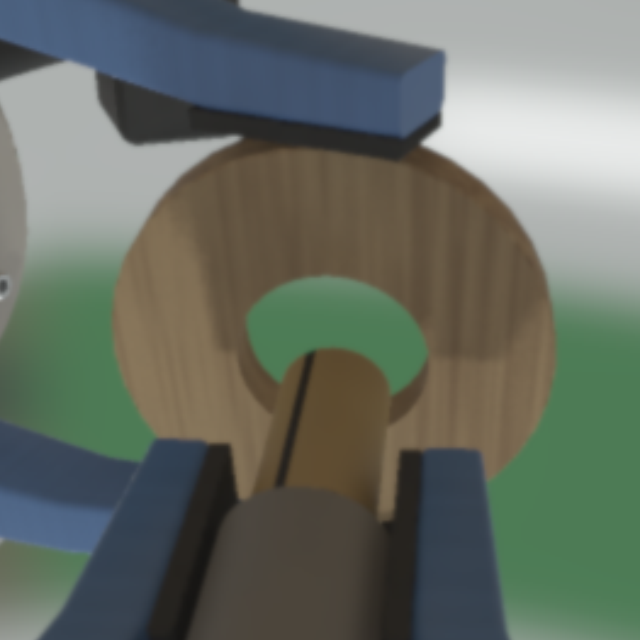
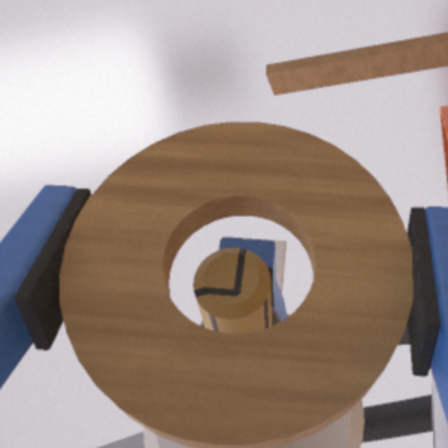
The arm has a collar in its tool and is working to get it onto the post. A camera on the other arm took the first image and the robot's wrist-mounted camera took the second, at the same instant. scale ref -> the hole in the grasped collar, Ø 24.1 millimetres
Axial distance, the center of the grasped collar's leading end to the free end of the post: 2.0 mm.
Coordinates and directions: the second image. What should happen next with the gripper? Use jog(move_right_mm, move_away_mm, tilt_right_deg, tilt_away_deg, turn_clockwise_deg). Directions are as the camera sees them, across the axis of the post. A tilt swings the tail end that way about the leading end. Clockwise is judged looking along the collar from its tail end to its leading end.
jog(-1.7, 1.3, 0, 0, 0)
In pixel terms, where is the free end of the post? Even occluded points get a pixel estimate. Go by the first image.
(337, 384)
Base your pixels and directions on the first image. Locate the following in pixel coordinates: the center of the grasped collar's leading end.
(332, 362)
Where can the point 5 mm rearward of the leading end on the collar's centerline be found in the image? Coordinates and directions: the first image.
(337, 340)
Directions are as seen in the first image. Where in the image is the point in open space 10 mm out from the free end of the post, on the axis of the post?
(345, 341)
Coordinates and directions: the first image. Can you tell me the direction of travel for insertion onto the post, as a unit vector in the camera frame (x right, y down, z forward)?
[-0.06, 0.61, -0.79]
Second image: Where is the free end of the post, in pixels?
(231, 277)
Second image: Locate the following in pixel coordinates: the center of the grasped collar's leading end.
(241, 278)
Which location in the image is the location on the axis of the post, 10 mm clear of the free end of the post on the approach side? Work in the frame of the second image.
(226, 252)
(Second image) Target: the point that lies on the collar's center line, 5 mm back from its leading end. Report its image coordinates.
(240, 266)
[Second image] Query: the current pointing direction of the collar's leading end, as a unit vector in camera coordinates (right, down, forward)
[-0.03, 0.49, 0.87]
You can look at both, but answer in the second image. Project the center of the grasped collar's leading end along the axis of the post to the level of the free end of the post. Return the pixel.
(242, 283)
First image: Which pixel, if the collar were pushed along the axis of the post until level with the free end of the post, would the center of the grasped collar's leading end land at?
(330, 371)
